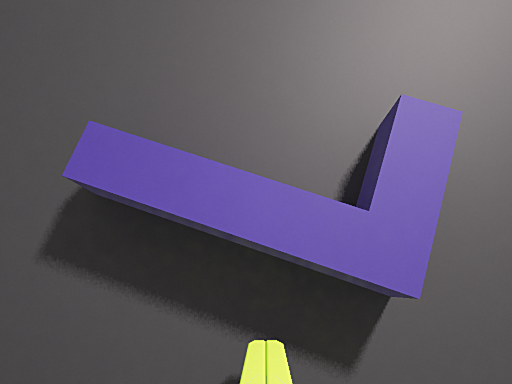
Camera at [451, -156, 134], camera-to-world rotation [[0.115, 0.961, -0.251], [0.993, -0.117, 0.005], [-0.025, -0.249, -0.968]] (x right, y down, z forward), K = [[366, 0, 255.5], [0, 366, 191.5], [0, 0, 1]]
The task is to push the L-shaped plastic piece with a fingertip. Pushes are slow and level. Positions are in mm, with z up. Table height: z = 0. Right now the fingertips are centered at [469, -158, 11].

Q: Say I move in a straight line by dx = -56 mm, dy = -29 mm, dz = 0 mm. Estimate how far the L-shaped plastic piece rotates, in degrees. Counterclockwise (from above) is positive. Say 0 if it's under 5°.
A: -10

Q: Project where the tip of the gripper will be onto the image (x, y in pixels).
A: [162, 186]

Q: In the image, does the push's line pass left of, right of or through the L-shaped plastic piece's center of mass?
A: Left of it
